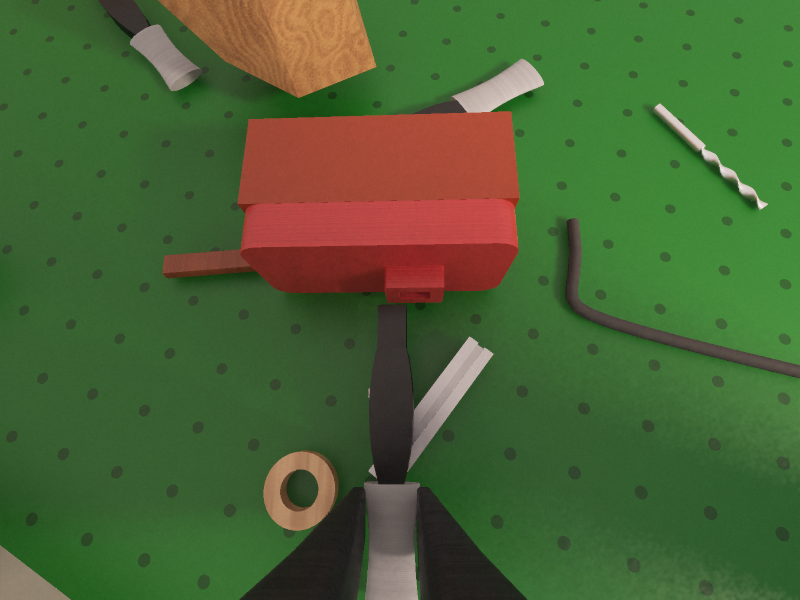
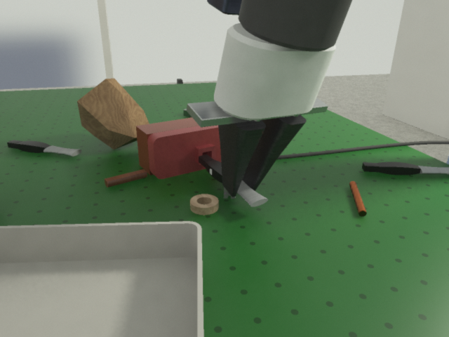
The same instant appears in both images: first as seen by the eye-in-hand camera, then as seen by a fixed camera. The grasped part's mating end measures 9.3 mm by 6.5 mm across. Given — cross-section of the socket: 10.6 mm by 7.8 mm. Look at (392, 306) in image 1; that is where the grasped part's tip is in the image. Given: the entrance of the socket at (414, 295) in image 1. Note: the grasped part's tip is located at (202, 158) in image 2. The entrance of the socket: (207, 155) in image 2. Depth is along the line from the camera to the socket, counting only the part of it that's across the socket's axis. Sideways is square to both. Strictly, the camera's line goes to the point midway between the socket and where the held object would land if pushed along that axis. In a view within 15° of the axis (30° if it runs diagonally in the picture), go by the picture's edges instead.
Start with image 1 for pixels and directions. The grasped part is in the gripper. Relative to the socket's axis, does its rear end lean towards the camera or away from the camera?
away

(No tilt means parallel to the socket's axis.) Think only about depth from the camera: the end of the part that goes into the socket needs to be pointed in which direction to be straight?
Away from the camera

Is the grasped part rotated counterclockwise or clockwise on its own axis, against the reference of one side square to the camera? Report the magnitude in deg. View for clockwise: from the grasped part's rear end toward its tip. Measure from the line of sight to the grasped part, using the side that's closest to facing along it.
counterclockwise, 5 degrees

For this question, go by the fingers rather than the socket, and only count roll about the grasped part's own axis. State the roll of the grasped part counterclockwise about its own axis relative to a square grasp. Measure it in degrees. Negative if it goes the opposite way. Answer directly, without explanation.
4
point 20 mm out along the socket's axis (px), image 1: (415, 354)
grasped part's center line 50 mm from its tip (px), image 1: (392, 465)
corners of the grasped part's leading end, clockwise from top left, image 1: (378, 304), (405, 304), (406, 308), (380, 308)
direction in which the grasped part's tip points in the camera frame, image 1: [0.00, -0.97, 0.24]
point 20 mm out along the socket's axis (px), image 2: (217, 161)
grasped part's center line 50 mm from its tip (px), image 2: (230, 179)
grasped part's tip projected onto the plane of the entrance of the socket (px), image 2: (200, 156)
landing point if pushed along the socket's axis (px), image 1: (392, 296)

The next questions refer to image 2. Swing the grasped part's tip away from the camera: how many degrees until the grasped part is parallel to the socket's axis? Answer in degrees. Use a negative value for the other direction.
2

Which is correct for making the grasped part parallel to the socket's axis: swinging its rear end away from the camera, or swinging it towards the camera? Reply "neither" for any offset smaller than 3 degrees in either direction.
neither

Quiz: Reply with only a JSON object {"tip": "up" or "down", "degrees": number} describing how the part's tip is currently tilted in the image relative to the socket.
{"tip": "up", "degrees": 3}

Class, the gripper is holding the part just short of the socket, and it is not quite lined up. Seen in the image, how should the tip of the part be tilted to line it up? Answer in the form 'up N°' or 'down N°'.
down 3°
